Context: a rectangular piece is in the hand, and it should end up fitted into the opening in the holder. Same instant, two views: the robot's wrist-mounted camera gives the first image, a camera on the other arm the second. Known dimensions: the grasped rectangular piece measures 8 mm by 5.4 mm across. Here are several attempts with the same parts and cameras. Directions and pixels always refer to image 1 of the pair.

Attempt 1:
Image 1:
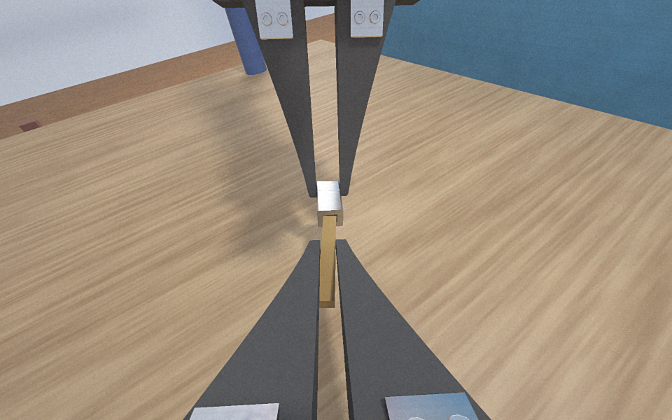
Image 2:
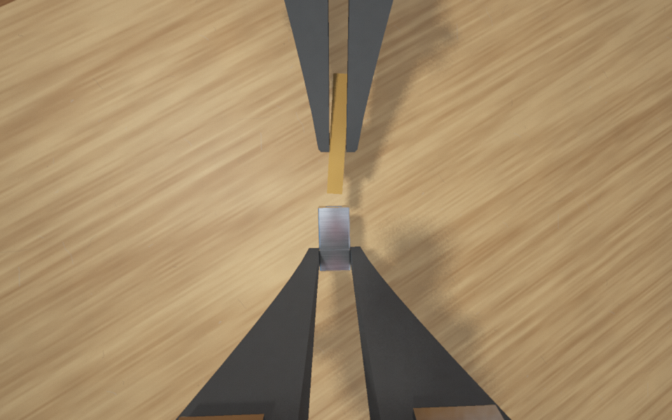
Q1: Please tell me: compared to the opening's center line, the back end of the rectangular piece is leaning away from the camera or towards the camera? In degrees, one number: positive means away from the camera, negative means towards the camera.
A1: -1

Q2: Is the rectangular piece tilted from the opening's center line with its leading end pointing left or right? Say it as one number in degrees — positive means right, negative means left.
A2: 5

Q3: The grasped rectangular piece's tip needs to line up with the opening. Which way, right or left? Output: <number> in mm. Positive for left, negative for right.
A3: -0.4

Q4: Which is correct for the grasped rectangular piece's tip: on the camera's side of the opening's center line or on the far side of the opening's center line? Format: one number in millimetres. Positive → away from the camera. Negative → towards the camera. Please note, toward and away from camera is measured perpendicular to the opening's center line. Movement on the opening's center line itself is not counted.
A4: -5.9

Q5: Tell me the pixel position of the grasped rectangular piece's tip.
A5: (329,219)

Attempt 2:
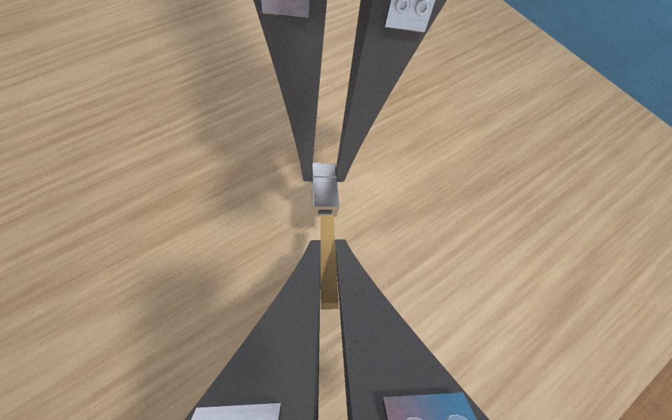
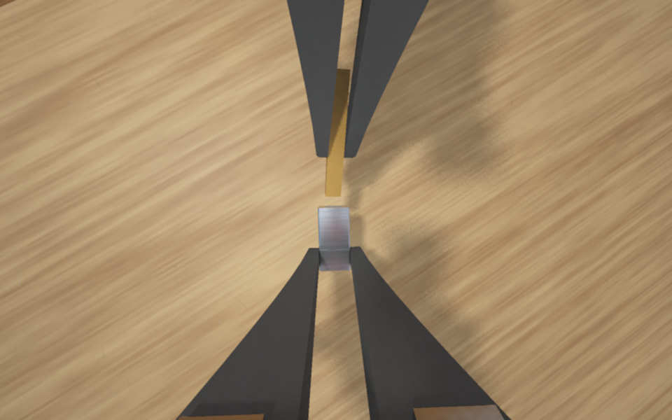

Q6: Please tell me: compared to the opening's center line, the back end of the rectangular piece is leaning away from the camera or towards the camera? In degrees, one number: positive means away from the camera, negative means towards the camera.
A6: -22

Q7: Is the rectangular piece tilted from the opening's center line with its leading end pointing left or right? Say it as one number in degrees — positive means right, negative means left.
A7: 1

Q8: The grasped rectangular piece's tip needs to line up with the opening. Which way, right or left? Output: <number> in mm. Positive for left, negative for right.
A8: 1.1

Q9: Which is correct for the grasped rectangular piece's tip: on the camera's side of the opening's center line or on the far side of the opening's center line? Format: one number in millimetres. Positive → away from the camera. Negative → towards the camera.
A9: -4.8

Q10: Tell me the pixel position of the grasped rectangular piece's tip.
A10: (327,218)

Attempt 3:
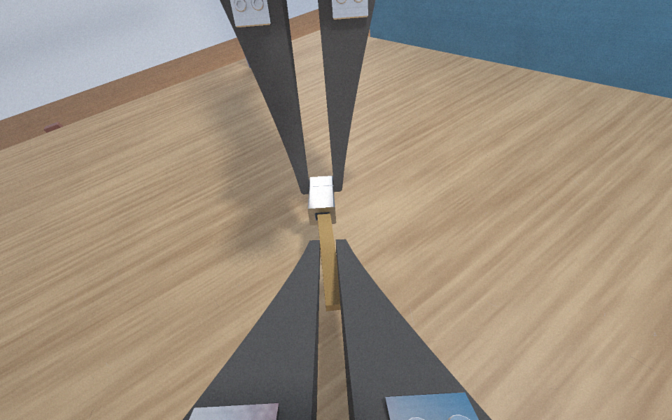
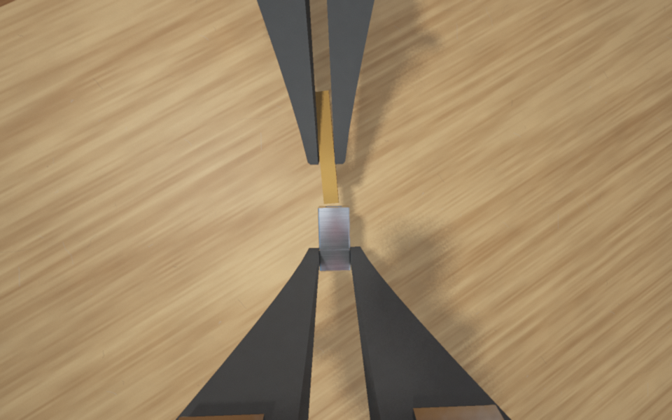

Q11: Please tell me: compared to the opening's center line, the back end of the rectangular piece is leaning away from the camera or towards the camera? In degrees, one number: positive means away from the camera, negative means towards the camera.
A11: 2

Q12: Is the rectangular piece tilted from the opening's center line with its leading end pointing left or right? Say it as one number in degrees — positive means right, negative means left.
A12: -4

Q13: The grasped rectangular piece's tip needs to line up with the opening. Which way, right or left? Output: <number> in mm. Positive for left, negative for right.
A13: 1.1

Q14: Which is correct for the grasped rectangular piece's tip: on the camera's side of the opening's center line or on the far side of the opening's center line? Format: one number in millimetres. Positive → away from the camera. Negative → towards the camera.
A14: -0.8

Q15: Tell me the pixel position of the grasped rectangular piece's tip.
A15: (324,217)

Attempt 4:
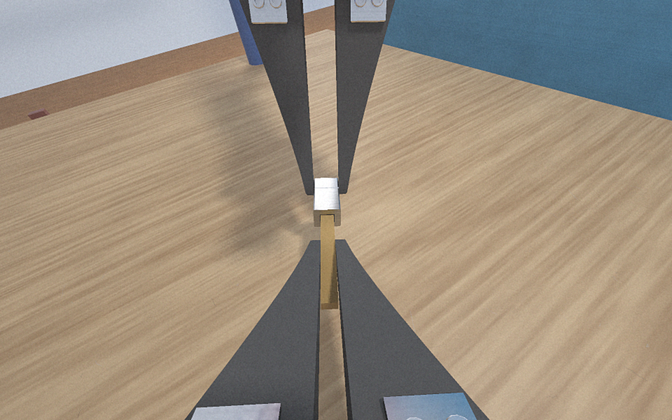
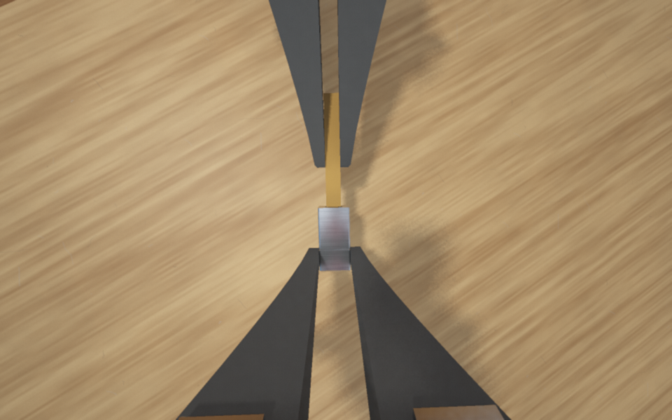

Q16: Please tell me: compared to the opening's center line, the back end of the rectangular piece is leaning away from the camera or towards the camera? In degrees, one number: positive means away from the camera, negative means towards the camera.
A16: 0

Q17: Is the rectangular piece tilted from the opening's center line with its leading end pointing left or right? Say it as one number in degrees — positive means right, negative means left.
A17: 0

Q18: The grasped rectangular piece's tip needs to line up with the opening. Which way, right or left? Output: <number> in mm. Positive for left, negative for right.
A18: 0.0

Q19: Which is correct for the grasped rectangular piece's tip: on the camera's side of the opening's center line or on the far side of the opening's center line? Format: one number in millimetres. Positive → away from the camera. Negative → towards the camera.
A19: 0.0

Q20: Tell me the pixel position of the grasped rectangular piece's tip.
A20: (327,218)

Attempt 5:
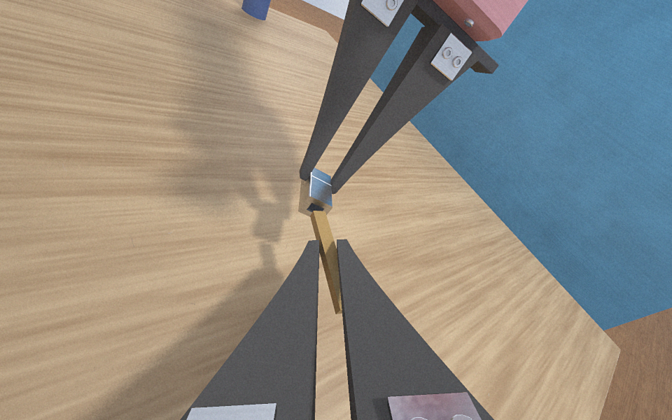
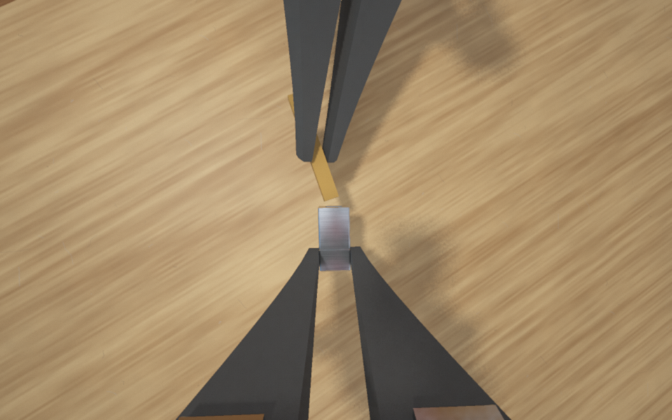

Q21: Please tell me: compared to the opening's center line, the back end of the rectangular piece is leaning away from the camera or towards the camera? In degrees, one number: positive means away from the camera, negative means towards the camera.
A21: 13

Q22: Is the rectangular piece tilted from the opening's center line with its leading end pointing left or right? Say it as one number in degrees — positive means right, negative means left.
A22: -14

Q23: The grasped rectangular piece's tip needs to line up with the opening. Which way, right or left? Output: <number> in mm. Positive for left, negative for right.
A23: 1.4

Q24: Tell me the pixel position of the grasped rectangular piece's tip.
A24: (317,213)

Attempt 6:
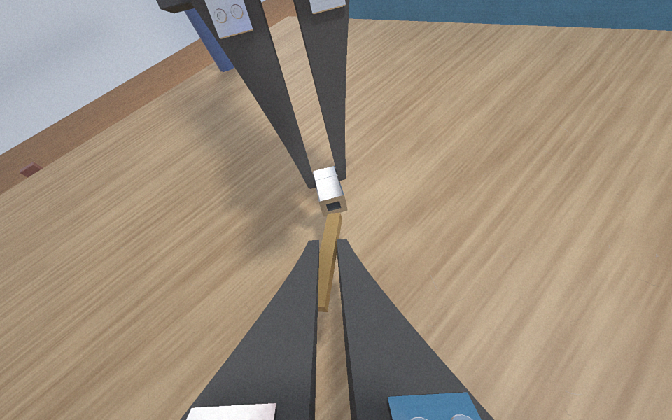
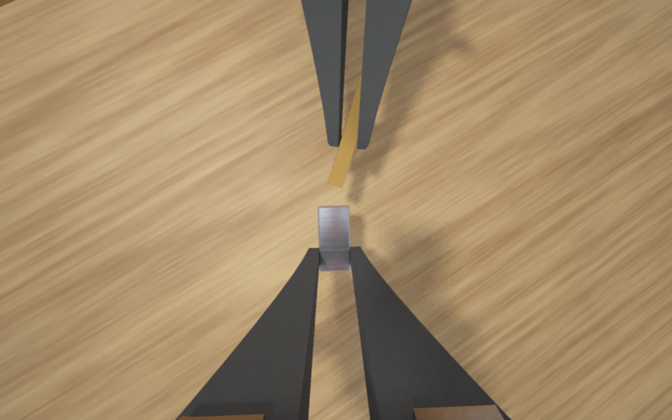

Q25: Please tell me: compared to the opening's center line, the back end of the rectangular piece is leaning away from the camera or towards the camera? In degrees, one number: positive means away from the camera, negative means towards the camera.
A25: 0

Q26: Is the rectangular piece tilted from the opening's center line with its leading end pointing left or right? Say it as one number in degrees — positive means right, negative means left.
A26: 18

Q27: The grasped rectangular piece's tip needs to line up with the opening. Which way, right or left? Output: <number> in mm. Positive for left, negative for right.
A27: -0.8

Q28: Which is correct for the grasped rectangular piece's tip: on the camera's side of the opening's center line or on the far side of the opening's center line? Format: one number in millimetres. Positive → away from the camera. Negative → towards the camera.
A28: -2.2

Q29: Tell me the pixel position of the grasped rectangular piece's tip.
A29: (335,216)
